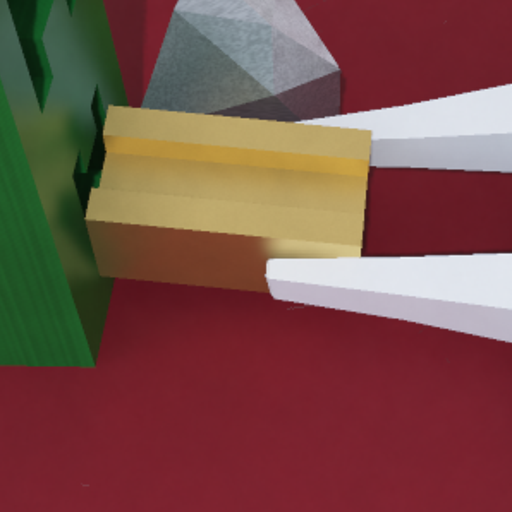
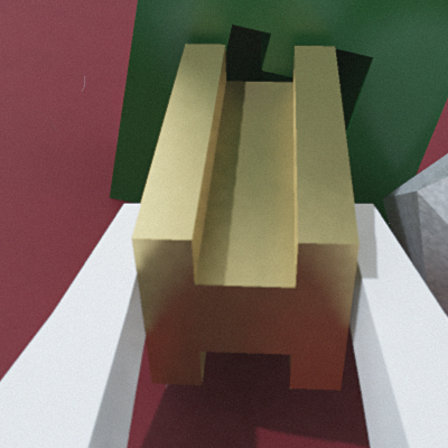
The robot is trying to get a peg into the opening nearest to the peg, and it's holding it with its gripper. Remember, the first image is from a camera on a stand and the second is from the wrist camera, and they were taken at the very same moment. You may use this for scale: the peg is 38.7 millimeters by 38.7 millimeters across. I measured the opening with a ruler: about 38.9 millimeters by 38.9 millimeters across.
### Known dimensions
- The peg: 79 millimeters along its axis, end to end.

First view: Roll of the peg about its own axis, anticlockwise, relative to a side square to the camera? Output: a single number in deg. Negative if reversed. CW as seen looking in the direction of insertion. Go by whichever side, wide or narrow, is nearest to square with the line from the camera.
-27
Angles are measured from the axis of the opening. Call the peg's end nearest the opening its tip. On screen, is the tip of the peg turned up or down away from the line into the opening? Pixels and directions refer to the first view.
up
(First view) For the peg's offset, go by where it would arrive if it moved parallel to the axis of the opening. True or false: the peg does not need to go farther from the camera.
False
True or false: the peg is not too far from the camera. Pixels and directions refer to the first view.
True
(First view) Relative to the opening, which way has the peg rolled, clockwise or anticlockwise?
anticlockwise
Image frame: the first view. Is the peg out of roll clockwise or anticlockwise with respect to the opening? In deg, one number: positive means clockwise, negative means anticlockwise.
-13
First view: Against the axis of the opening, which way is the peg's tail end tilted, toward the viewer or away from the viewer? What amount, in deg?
5° away
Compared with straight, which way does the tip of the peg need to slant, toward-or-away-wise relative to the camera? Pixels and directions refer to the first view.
Away from the camera
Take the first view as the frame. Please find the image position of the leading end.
[104, 191]
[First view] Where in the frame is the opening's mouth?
[97, 171]
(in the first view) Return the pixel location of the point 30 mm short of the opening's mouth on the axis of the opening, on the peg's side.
[193, 171]
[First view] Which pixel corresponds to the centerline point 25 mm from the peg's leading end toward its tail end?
[185, 199]
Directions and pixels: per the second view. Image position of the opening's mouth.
[284, 108]
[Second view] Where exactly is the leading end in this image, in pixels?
[259, 111]
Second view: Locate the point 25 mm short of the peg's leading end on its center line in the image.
[256, 161]
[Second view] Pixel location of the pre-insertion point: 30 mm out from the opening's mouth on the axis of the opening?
[290, 155]
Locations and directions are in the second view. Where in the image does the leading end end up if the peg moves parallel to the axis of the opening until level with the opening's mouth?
[259, 107]
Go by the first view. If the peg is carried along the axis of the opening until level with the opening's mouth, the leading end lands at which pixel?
[93, 191]
